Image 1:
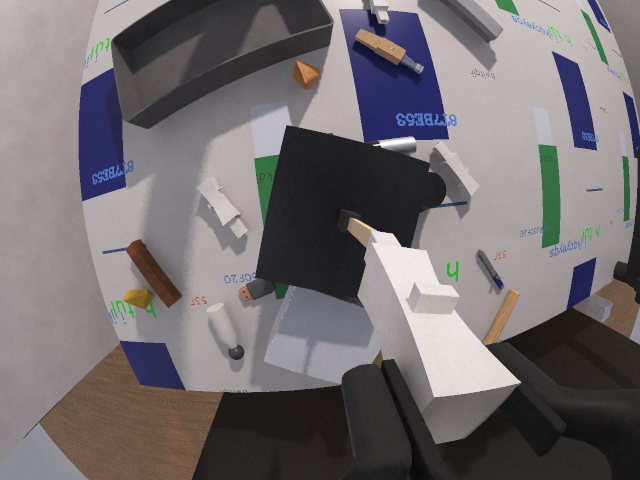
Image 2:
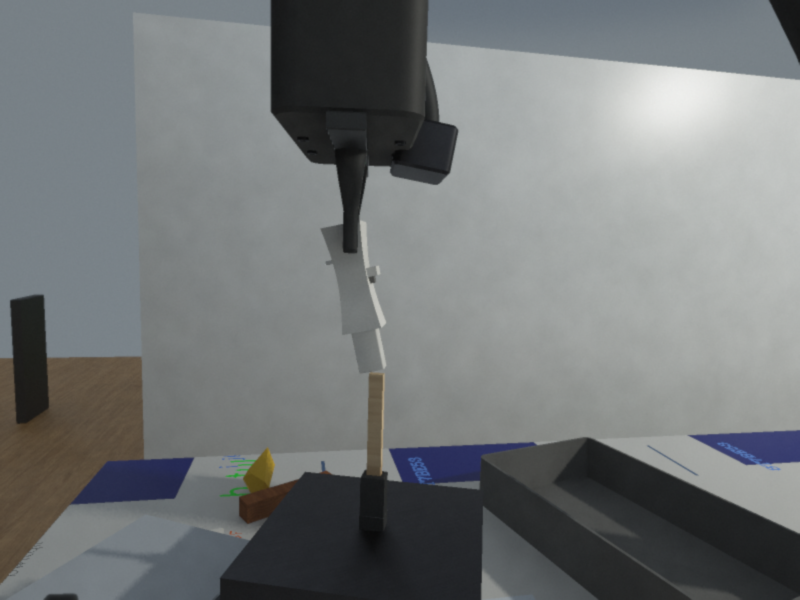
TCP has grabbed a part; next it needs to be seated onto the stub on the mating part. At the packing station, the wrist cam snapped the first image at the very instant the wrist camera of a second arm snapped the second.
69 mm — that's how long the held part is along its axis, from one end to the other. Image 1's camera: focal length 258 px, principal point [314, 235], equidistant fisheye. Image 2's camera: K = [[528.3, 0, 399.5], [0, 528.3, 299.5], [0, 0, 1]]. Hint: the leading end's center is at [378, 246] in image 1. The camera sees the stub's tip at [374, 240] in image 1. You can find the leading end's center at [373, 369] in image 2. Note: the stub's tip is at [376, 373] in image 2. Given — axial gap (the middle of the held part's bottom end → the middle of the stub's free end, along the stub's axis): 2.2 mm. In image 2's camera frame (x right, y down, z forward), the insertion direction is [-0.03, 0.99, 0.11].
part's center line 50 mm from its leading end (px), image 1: [423, 345]
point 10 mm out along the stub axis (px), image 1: [381, 246]
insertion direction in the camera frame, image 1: [-0.03, -0.17, 0.99]
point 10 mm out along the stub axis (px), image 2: [377, 352]
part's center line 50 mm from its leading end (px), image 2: [352, 265]
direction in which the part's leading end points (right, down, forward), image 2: [0.19, 0.98, 0.08]
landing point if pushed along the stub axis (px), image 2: [373, 374]
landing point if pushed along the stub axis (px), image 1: [377, 245]
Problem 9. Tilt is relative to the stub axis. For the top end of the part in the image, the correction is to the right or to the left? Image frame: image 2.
right
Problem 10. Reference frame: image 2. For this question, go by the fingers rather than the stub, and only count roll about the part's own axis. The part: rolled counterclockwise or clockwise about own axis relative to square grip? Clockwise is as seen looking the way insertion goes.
clockwise
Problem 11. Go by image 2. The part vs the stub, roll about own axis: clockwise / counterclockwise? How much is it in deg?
counterclockwise, 3.9°
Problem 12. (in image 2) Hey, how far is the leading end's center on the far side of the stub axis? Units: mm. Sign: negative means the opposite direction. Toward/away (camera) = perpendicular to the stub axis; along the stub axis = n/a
-1.3
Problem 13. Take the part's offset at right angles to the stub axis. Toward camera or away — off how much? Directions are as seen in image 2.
1.3 mm toward the camera.
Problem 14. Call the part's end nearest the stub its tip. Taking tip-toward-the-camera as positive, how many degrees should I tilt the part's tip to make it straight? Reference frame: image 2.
-2.5 degrees
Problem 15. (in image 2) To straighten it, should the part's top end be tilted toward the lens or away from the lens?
Toward the lens, 2.5 degrees.
